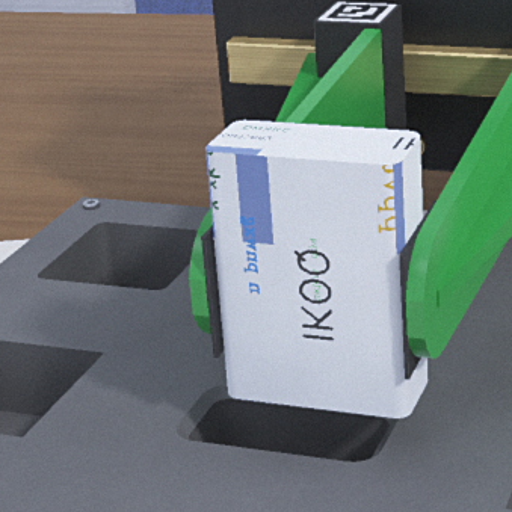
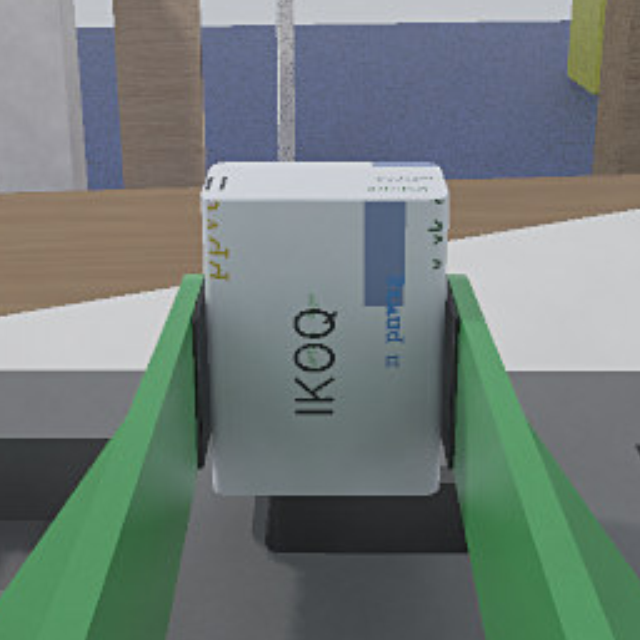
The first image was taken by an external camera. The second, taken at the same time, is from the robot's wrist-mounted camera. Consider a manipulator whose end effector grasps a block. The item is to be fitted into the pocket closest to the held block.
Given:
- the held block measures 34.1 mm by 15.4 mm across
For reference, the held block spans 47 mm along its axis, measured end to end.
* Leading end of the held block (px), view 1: (328, 387)
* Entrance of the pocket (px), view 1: (288, 421)
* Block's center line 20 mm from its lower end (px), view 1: (322, 287)
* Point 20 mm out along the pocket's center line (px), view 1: (280, 324)
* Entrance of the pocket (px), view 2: (377, 506)
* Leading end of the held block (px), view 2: (326, 463)
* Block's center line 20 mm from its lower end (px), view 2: (325, 349)
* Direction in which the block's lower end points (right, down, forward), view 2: [0.00, 0.96, 0.27]
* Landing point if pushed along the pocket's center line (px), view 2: (326, 507)
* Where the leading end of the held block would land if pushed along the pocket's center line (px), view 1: (330, 426)
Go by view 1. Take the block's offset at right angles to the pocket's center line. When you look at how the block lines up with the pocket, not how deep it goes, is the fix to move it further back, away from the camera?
Yes
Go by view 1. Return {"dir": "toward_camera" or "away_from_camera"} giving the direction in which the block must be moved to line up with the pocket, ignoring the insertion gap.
{"dir": "away_from_camera"}
